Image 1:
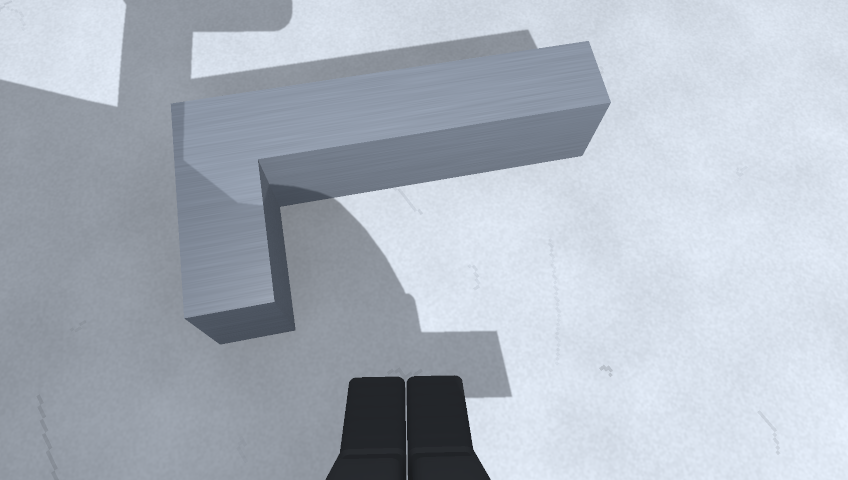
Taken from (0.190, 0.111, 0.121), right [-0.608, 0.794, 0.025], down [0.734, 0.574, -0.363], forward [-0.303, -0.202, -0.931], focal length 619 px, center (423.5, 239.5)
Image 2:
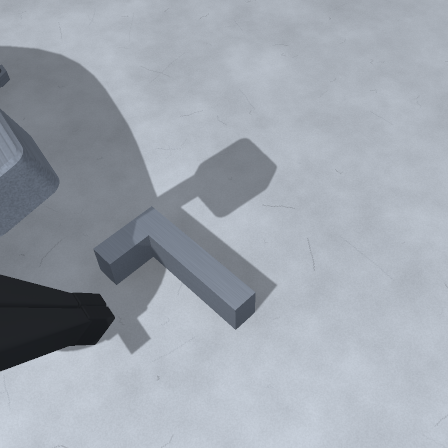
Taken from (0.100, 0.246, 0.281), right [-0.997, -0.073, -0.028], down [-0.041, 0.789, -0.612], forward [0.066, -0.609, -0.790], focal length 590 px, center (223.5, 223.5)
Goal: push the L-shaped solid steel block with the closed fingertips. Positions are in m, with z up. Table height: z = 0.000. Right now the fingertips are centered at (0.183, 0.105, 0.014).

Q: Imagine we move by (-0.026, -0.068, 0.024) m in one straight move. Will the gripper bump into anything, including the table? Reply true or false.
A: true
